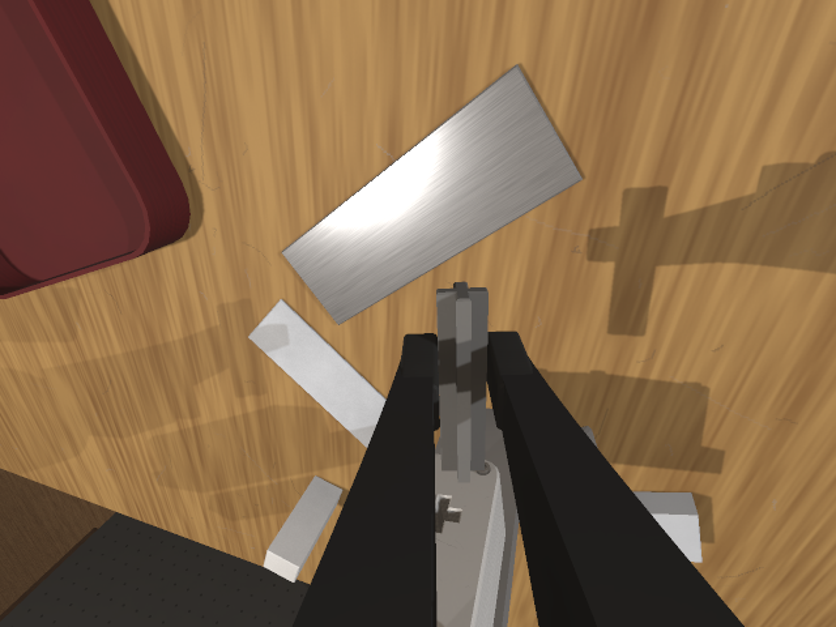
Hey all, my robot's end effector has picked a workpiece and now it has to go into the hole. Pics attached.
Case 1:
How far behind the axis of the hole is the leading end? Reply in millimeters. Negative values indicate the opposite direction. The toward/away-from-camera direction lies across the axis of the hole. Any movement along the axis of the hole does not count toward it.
-2.1

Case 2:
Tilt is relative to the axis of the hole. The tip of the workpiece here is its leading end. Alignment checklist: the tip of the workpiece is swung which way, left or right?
left

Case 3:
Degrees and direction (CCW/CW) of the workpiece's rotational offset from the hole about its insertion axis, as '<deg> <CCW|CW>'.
16 CCW

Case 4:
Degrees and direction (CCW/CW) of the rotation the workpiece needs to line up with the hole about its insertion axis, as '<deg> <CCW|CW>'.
16 CW

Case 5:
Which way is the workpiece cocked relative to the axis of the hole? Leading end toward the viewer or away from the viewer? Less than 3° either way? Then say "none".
none

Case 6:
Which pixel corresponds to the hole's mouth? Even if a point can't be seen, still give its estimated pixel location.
(439, 512)

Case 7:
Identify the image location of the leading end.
(462, 467)

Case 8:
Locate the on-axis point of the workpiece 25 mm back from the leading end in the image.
(462, 390)

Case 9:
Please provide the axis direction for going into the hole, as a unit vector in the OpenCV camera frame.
[0.16, 0.89, 0.42]

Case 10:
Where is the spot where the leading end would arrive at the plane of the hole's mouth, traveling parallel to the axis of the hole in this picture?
(469, 514)

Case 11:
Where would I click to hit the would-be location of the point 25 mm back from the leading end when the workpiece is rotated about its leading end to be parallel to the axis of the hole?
(451, 392)
